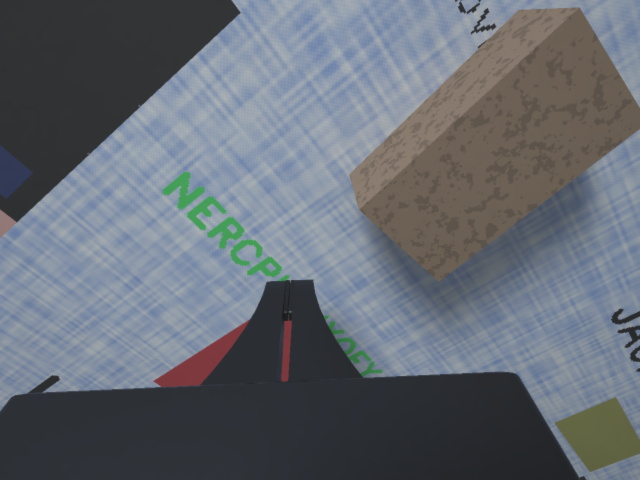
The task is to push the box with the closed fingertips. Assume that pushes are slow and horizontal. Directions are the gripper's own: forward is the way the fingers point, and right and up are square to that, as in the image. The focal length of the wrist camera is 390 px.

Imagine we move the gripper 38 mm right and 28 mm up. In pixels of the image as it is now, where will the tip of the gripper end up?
(399, 211)

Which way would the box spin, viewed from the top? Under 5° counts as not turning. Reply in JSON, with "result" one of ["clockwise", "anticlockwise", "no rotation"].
{"result": "no rotation"}
